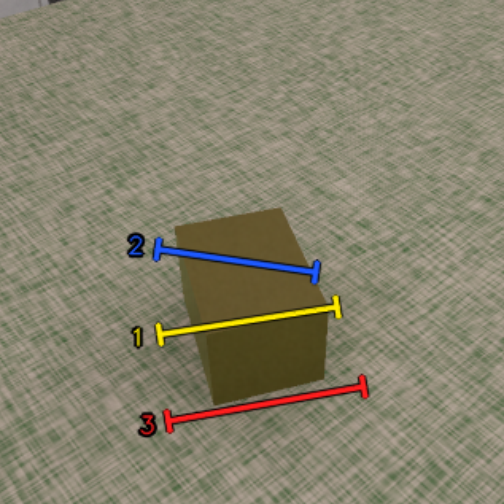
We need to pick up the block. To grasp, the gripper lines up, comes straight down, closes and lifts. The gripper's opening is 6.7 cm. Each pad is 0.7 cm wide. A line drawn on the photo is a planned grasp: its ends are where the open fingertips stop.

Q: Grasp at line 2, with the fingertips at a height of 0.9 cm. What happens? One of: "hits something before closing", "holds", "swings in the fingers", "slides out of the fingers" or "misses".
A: slides out of the fingers
